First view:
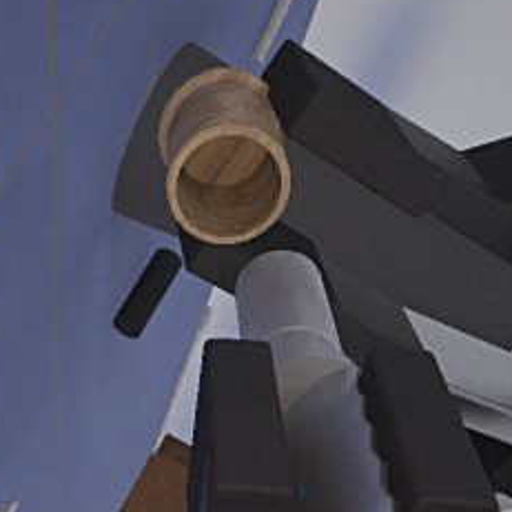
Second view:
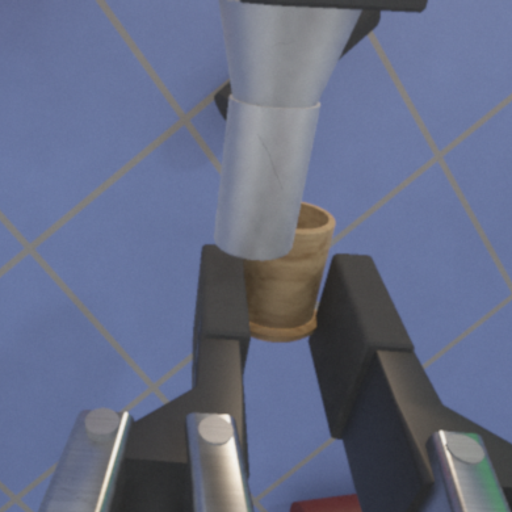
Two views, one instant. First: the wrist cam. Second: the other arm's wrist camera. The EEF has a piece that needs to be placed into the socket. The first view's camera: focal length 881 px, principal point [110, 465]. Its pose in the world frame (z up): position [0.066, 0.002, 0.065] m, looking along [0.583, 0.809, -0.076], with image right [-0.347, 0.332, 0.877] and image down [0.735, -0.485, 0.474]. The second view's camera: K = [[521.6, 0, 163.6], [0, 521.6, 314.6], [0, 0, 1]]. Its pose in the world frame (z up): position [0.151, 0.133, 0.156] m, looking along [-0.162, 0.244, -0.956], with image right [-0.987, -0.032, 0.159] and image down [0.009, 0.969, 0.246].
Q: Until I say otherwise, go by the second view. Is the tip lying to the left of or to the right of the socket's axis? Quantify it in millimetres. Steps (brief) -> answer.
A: Tip at [252, 243], socket at [289, 214]
Gap along the axis ≈ 0.1 mm
Pushed straight in, it lands at [252, 244]
Its miss has a component of 31.5 px to the left
Scale that way ≈ 5.17 px/mm
Offset = 31.5 / 5.17 = 6.1 mm
Answer: Left, 6.1 mm
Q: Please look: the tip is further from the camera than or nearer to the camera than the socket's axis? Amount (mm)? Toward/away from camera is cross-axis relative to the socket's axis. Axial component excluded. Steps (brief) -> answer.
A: The second view: tip at [252, 243], socket at [289, 214]
The first view: tip at [277, 288], socket at [228, 187]
Let g be the gap along the axis, d the offset away from the second view's camera, and s the offset to the right in the second view
s ≈ -6.1 mm
In the second view it looks -6.2 mm out along the axis: 0.94 g + 0.34 d + 0.01 s = -6.2
In the first view it looks 17.2 mm out along the axis: 0.37 g - 0.75 d - 0.55 s = 17.2
Solving: g = 0.1 mm, d = -18.4 mm
Answer: Nearer, 18.4 mm
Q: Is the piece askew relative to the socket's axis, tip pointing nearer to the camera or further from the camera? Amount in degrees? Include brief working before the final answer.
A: If it were straight, the piece would be seen about 66° from end-on
It's seen about 66° from end-on
Its back end leans 66 - 66 = 0°
Answer: 0°
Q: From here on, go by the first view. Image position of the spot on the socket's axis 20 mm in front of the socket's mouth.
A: [235, 244]
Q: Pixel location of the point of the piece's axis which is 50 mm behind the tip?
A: [316, 481]
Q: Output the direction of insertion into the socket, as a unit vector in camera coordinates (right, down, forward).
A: [0.05, -0.63, 0.78]
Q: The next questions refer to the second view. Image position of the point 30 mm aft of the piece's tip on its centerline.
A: [280, 63]
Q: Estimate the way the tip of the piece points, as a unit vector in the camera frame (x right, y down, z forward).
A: [-0.05, 0.84, 0.53]
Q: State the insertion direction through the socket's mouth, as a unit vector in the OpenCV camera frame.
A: [-0.05, 0.84, 0.53]
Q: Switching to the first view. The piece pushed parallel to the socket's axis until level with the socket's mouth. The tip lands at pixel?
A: [277, 287]
